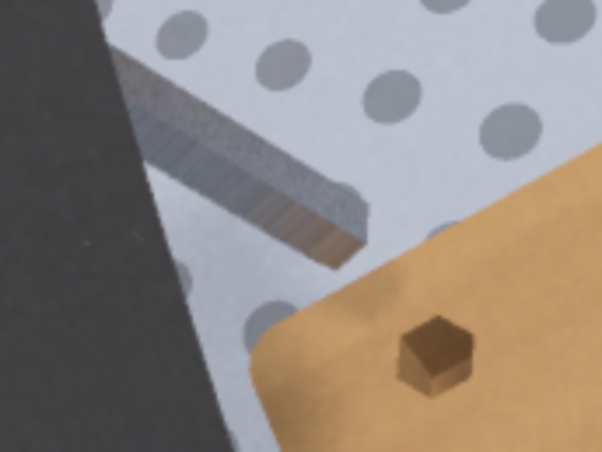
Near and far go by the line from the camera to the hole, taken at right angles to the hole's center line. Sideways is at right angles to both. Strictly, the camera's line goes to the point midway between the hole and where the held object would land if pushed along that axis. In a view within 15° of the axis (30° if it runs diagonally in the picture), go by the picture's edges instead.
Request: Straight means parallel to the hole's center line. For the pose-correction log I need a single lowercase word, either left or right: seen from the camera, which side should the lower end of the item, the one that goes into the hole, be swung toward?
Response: left
